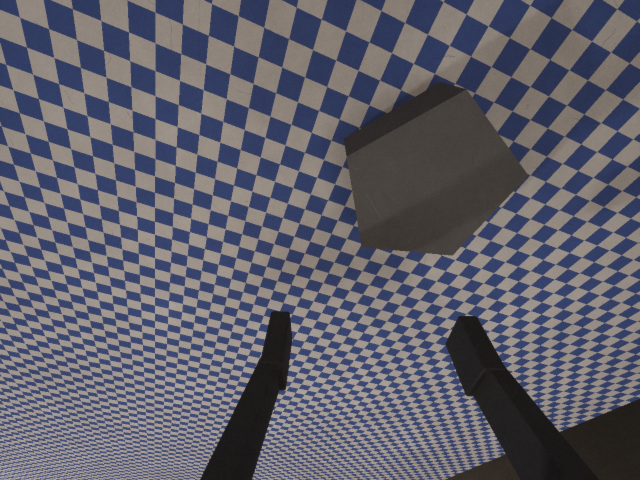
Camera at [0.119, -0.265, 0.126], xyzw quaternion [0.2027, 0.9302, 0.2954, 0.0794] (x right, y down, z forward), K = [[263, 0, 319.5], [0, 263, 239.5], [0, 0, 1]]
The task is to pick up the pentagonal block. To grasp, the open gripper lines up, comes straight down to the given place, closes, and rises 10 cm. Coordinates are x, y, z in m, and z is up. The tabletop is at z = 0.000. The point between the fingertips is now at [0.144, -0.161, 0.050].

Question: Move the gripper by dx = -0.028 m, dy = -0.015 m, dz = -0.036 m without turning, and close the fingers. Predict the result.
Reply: It's held firmly, and lifts cleanly.

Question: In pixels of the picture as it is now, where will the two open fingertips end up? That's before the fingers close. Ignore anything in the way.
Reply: [332, 238] and [475, 240]

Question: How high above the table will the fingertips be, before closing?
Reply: 0.014 m

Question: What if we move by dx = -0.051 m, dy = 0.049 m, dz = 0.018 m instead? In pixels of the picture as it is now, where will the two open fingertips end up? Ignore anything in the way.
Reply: [436, 394] and [602, 399]

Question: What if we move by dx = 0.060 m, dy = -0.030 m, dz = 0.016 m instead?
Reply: [129, 351] and [304, 356]

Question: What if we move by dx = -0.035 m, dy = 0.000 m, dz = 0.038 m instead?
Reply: [376, 401] and [616, 408]

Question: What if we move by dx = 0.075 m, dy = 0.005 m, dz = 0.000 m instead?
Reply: [177, 363] and [310, 367]

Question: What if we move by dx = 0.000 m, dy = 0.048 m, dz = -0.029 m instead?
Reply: [331, 330] and [446, 333]

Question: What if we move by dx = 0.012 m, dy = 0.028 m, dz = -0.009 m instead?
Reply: [297, 347] and [430, 351]
